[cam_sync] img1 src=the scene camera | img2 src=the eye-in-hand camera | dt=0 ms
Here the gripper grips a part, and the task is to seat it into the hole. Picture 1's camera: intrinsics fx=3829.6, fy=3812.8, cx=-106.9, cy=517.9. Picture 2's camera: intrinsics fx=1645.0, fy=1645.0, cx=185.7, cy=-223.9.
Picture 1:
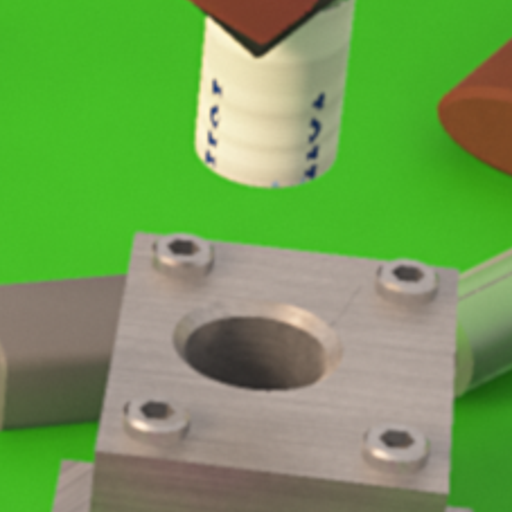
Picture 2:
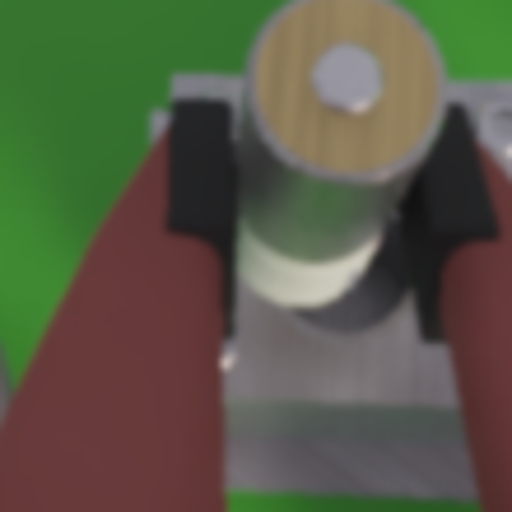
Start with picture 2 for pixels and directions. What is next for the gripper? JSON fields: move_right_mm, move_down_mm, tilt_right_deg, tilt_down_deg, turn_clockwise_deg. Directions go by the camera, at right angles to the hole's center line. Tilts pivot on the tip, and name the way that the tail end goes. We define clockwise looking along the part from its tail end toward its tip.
{"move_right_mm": 4.6, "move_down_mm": -1.4, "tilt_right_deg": -5, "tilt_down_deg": -1, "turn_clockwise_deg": 0}
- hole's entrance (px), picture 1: x=257, y=344
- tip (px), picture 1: x=265, y=149
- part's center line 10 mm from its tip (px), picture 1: x=274, y=67
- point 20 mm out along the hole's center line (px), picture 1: x=278, y=177
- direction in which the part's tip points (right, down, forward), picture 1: [-0.02, 0.76, 0.65]
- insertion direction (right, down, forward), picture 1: [-0.05, 0.81, 0.58]
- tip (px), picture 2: x=297, y=230
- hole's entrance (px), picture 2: x=343, y=259
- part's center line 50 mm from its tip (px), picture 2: x=346, y=81
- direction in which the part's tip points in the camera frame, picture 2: [-0.01, 0.46, 0.89]
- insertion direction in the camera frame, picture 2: [0.08, 0.47, 0.88]
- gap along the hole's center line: 20.5 mm
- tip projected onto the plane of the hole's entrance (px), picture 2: x=301, y=273
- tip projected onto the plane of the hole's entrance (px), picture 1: x=245, y=319
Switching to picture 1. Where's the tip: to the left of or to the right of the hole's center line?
left
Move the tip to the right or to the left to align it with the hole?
right
